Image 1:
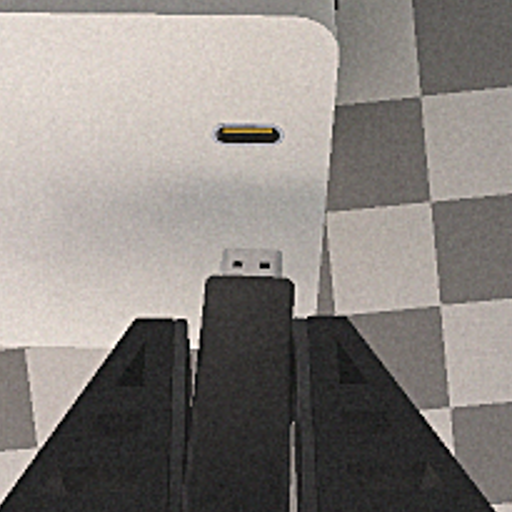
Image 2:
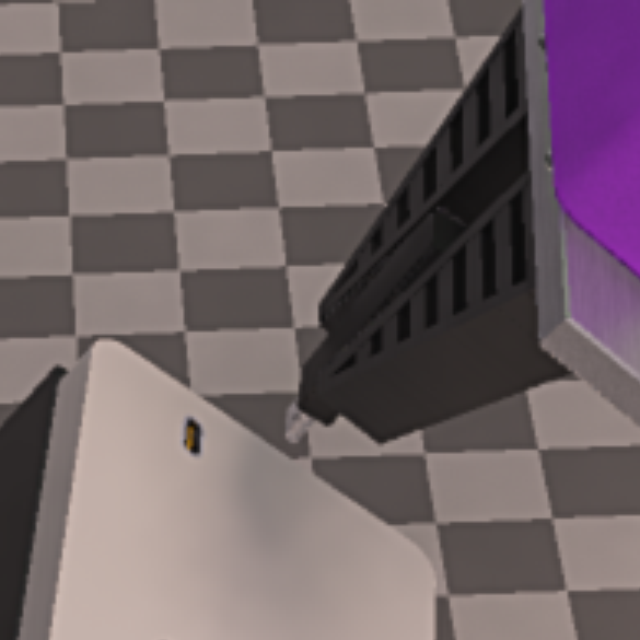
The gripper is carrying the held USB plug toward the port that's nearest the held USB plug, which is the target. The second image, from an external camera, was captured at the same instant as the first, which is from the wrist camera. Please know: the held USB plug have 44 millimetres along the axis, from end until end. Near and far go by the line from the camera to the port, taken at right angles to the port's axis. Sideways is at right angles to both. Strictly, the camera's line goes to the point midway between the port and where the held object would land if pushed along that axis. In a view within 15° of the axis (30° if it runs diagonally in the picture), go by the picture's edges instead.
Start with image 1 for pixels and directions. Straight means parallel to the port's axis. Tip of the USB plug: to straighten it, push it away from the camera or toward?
Toward

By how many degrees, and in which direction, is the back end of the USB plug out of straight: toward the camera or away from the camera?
6°, toward the camera

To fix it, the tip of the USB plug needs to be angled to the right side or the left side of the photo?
It needs to be angled to the left side.

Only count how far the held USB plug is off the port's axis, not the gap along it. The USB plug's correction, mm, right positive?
-0.9 mm

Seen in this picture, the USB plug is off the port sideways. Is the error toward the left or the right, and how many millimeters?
Toward the right, 0.9 mm

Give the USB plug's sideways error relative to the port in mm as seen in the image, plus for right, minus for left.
+0.9 mm

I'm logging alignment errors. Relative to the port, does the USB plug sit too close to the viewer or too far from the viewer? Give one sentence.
It sits too far from the viewer.

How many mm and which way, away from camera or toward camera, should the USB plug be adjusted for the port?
11.6 mm toward the camera.
